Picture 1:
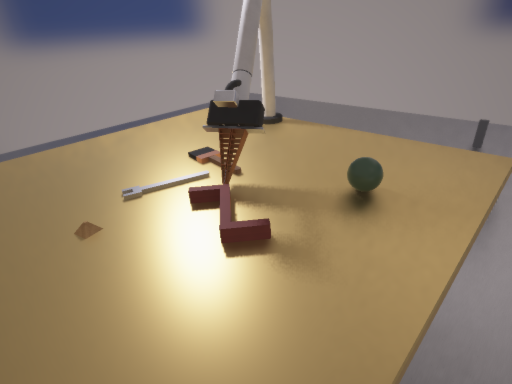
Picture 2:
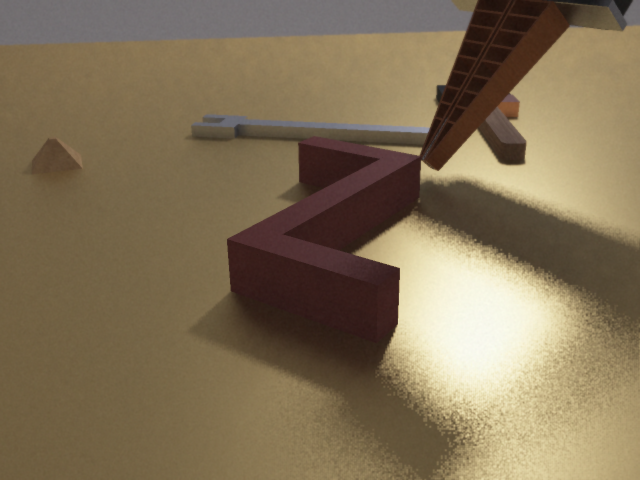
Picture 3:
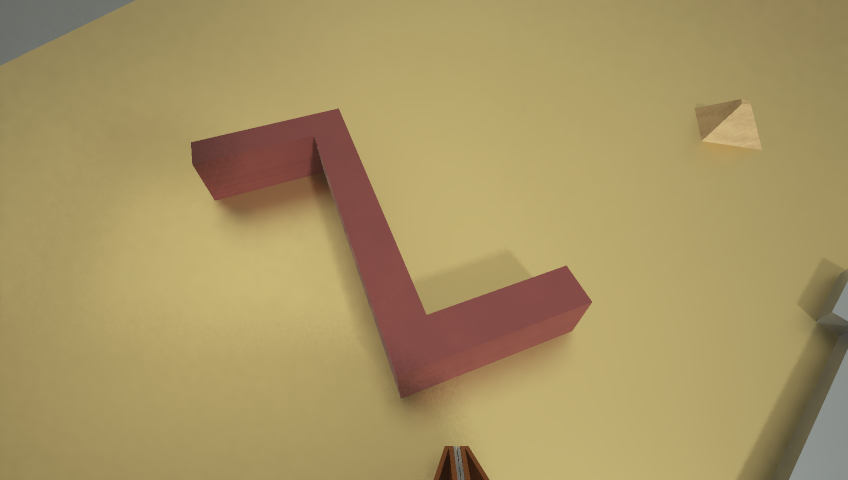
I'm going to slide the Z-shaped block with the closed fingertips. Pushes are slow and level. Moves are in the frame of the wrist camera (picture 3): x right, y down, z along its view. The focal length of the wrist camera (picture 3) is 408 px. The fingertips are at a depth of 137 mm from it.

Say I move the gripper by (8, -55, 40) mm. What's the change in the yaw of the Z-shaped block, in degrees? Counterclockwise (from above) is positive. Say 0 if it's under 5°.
13
